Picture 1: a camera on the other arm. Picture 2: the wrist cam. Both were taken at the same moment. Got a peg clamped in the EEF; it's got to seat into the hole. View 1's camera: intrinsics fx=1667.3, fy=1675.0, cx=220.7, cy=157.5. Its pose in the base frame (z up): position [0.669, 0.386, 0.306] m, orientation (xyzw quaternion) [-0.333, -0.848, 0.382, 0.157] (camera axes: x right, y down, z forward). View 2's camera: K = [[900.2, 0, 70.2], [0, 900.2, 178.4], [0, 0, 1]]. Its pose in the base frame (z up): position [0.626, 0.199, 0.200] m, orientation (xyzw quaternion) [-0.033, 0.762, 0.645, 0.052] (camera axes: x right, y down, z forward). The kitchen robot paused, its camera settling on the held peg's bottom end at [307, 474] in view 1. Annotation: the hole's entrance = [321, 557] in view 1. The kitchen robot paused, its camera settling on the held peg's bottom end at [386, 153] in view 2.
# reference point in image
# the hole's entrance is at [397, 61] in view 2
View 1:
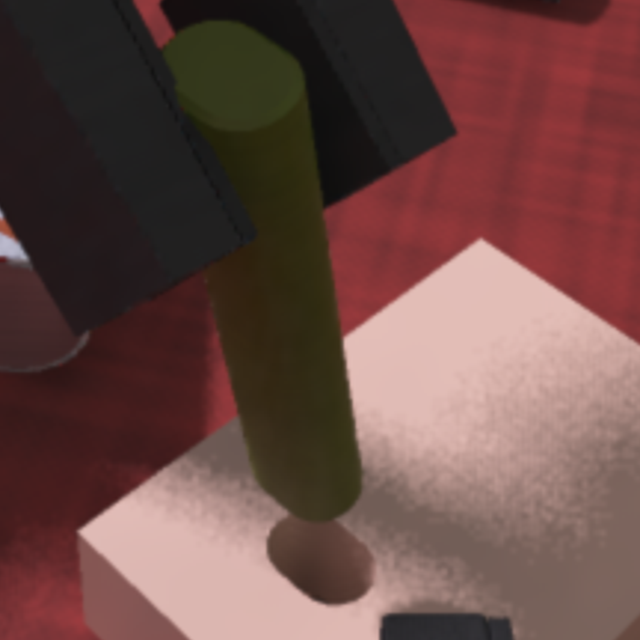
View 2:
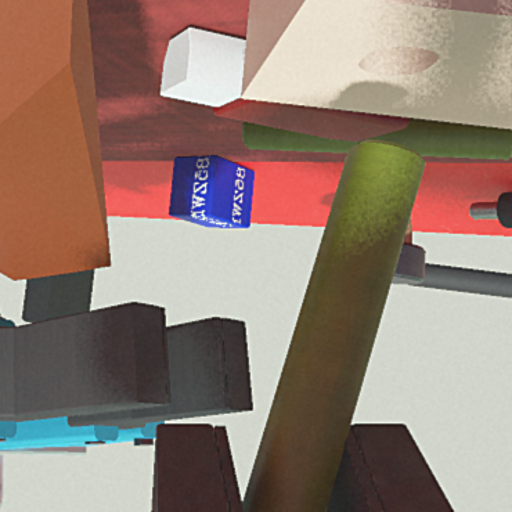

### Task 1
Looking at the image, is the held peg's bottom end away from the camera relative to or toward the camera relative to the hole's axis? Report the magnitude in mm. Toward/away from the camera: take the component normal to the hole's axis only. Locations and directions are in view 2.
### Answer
toward, 2 mm
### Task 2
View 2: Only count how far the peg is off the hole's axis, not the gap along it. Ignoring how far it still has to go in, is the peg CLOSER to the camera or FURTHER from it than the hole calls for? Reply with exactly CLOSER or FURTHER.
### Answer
CLOSER
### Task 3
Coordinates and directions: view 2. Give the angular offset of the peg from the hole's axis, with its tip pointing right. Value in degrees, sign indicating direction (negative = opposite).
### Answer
11
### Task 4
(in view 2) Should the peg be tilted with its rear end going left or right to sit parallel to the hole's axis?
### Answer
right
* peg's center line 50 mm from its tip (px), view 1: [243, 152]
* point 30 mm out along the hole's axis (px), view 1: [337, 366]
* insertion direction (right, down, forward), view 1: [-0.01, 0.75, 0.66]
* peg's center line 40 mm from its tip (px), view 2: [299, 450]
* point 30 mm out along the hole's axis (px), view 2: [383, 281]
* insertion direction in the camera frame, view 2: [0.12, -0.98, 0.16]
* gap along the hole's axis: 13 mm
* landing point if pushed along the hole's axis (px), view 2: [393, 56]
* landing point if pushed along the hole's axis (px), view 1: [301, 553]
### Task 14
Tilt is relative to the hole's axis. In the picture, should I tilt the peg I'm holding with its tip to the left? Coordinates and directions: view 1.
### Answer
Yes
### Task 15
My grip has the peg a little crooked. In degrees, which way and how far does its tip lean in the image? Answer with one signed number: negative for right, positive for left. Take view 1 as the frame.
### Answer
-8°
